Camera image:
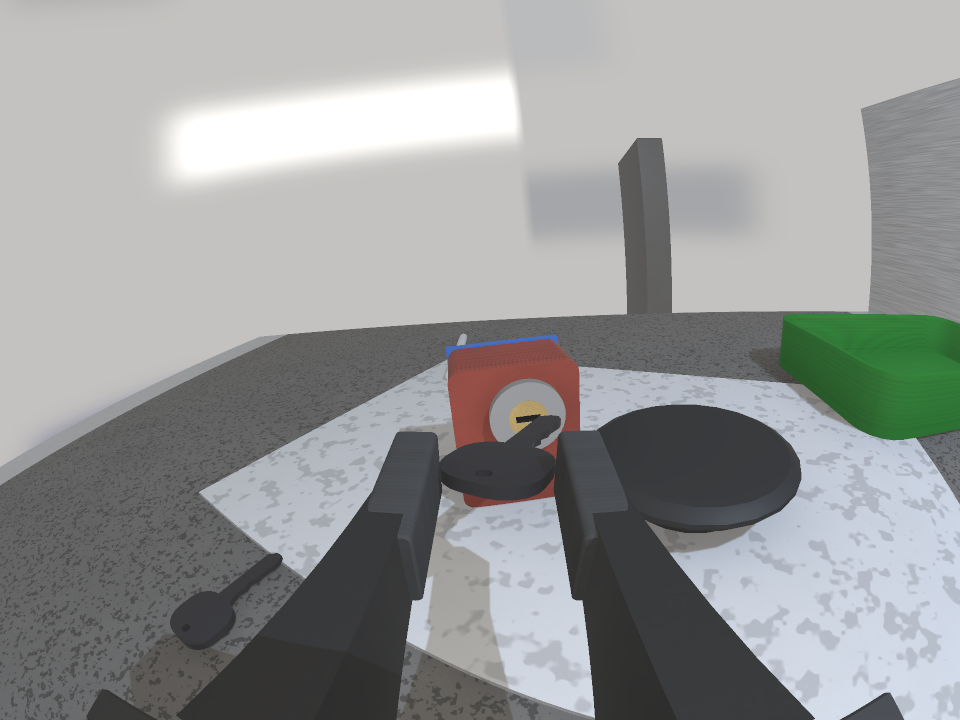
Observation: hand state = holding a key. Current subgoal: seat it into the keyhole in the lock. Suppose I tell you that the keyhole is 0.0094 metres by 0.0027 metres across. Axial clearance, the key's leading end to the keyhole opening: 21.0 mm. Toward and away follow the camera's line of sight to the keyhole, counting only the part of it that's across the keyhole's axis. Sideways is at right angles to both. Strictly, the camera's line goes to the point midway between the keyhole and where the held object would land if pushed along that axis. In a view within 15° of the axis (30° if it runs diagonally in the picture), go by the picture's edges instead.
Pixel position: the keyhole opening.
(528, 418)
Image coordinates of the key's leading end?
(554, 418)
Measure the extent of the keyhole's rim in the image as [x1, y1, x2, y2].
[515, 413, 540, 423]
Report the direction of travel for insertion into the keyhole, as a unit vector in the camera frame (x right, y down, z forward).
[-0.07, -0.29, 0.96]
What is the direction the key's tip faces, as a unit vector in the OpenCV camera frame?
[0.46, -0.13, 0.88]
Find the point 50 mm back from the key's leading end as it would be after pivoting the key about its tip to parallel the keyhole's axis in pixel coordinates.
(605, 510)
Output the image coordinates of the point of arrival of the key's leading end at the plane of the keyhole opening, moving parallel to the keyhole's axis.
(541, 395)
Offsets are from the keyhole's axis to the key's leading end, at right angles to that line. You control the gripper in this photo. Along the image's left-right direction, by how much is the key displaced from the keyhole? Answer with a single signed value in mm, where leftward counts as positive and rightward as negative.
-8 mm
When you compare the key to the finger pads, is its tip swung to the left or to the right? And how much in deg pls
Right, 25°
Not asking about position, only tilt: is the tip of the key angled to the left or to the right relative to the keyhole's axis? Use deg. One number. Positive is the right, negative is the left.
24
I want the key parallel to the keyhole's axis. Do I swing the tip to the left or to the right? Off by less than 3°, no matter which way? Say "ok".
Left
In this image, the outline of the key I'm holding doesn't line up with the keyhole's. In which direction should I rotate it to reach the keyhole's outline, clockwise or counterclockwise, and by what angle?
Counterclockwise, 4°.
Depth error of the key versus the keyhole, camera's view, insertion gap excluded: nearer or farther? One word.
nearer
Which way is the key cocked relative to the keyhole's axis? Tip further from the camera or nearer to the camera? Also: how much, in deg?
Further, 22°
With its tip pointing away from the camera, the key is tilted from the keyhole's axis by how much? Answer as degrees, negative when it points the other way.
22
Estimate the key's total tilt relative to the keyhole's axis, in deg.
32°
